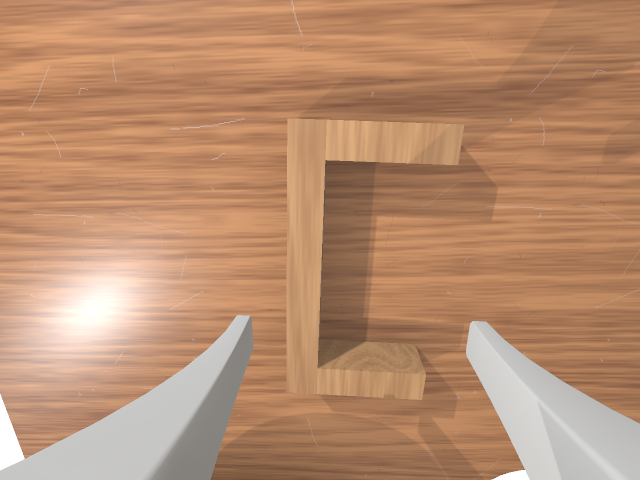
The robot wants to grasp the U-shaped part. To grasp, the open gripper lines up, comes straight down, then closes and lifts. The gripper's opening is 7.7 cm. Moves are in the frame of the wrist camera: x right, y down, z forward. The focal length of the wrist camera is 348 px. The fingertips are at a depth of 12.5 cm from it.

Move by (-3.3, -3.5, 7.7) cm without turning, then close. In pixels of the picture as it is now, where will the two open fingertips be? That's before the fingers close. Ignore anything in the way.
(222, 237) and (354, 239)

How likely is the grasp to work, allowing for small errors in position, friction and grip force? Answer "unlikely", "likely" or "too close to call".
likely
